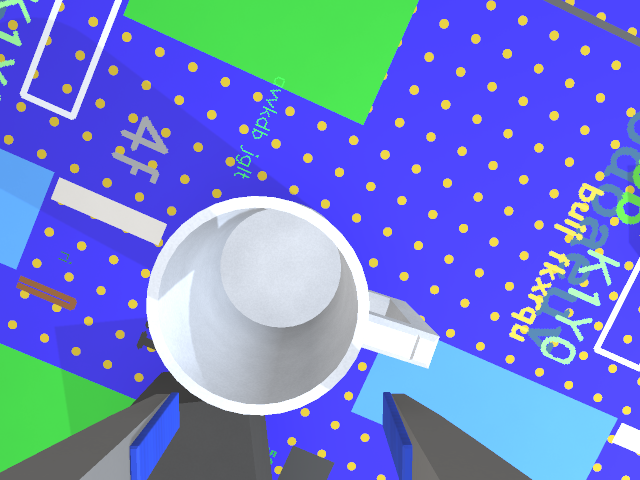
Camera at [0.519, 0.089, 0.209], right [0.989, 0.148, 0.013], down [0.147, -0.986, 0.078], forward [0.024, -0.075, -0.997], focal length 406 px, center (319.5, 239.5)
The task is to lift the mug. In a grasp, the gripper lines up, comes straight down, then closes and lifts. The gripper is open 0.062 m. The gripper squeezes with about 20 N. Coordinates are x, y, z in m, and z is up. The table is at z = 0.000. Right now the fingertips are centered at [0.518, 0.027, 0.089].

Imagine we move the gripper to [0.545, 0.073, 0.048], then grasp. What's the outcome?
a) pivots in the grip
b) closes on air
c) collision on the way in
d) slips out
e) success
e

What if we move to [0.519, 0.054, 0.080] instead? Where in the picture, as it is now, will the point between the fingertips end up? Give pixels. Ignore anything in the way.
[298, 315]

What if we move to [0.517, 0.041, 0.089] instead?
[284, 365]

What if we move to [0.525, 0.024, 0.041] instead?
[304, 361]
